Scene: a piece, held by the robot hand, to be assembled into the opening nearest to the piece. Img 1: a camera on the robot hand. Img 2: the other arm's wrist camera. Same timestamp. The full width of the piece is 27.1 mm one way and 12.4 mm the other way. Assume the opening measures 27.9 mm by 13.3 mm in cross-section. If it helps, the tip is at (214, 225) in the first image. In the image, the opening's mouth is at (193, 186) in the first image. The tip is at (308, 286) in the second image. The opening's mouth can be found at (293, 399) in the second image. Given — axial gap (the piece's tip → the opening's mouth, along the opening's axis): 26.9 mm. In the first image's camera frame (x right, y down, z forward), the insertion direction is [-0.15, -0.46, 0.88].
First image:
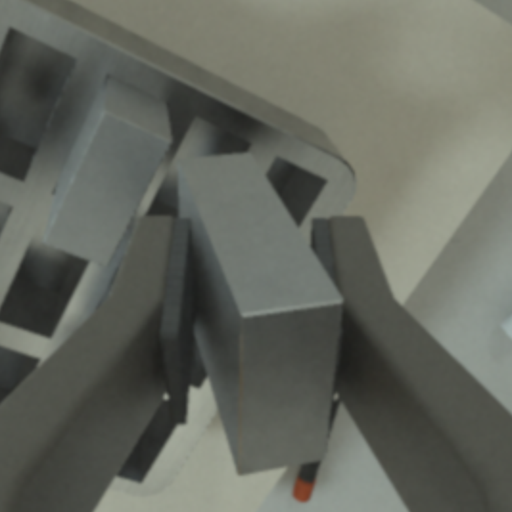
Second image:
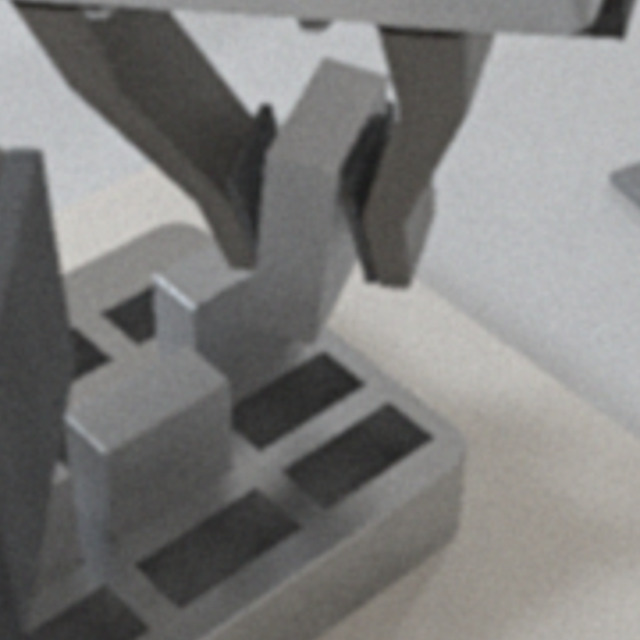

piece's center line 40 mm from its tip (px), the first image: (279, 374)
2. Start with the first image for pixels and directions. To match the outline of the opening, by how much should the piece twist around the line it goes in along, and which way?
Clockwise, 29°.
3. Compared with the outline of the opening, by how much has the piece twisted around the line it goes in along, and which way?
Anticlockwise, 29°.
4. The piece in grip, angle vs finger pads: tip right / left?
left
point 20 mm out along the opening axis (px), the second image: (293, 324)
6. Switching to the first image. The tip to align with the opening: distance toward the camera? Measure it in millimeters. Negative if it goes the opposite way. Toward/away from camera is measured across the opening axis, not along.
-3.3
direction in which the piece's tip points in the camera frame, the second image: [-0.11, 0.70, 0.70]
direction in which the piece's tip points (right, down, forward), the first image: [-0.25, -0.51, 0.82]
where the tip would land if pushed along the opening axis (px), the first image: (201, 170)
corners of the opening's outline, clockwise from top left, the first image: (195, 116), (252, 143), (192, 251), (137, 228)
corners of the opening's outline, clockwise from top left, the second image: (215, 414), (324, 349), (368, 384), (259, 452)
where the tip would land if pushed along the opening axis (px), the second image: (307, 389)
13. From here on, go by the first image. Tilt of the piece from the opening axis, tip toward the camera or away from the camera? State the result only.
toward
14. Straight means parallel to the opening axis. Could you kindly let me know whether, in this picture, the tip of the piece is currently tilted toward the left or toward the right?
The tip is tilted toward the left.
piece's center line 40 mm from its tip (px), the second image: (328, 128)
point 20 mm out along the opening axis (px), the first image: (202, 227)
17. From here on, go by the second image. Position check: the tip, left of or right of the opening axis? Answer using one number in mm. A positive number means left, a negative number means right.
-2.9
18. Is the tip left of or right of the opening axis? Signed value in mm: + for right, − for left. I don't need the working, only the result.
2.9
